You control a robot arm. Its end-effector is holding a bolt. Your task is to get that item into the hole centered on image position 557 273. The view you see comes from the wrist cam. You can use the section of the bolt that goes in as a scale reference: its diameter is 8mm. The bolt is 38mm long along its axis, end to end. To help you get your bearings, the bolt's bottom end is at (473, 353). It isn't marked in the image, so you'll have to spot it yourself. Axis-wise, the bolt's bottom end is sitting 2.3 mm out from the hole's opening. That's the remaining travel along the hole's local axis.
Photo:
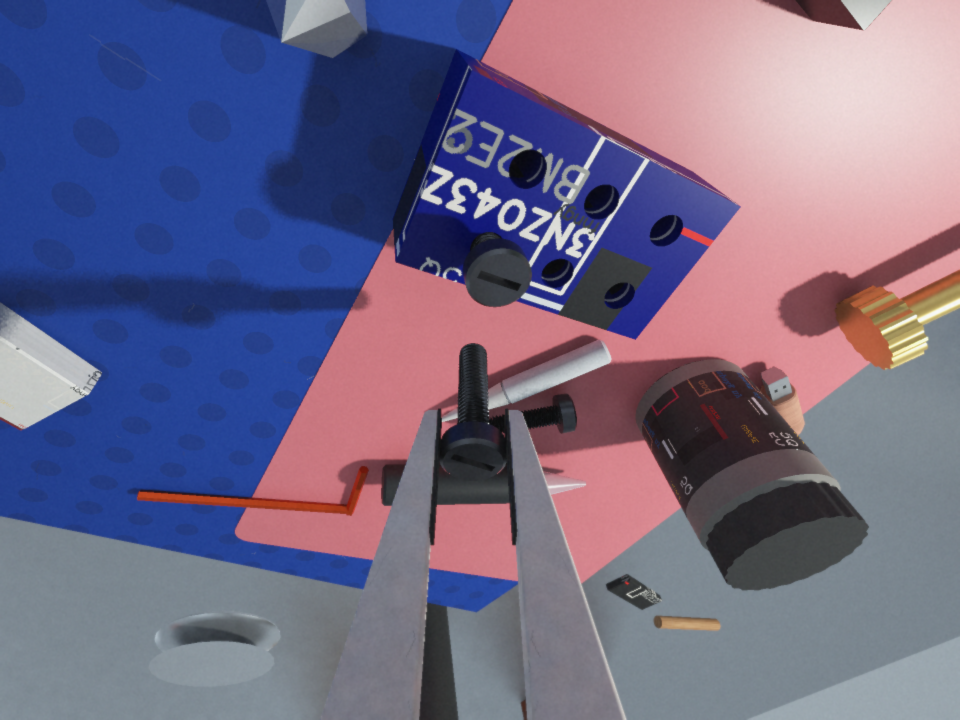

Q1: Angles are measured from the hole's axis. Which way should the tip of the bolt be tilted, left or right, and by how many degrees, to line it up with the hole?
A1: Left, 8 degrees

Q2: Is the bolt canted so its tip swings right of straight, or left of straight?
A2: Right

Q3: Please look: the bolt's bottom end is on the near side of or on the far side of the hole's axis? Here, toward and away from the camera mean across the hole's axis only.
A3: Far side

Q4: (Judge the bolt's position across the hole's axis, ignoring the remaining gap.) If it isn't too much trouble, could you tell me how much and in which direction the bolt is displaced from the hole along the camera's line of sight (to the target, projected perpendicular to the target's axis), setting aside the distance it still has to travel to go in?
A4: 14 mm away from the camera

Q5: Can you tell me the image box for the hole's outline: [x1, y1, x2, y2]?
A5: [541, 258, 573, 287]

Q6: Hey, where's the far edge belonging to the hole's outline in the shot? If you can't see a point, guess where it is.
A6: (561, 286)

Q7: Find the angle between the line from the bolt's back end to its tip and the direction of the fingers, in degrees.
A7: 0°

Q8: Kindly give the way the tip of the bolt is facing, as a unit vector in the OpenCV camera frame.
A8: [0.00, -0.65, 0.76]

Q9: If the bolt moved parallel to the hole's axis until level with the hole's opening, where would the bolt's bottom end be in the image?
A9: (471, 347)
